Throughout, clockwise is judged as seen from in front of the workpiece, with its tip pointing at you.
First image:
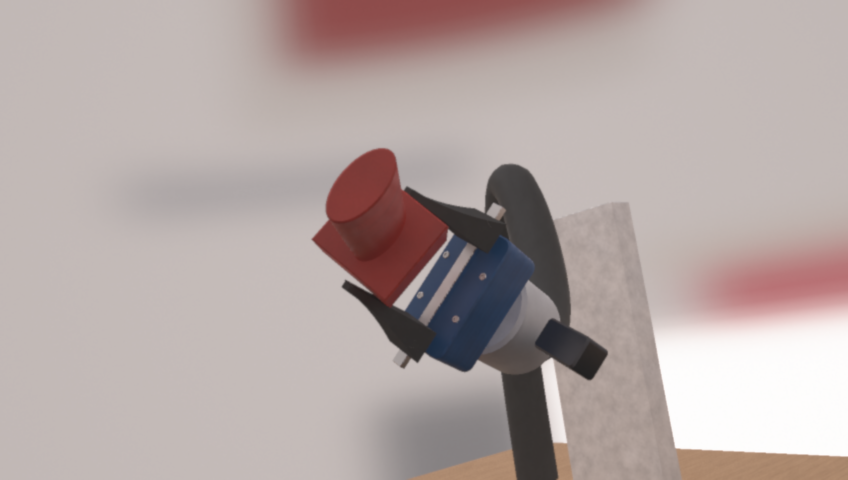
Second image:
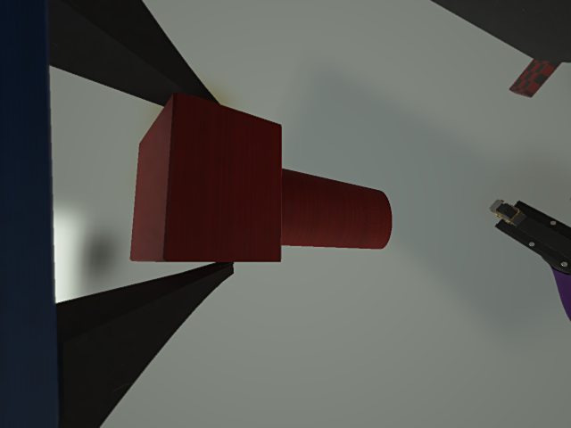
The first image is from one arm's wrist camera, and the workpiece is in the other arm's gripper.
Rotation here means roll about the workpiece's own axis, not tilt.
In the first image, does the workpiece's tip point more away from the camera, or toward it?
Toward

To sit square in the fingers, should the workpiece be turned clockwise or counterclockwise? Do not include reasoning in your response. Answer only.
Counterclockwise

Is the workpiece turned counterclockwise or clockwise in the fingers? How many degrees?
Clockwise, 7°
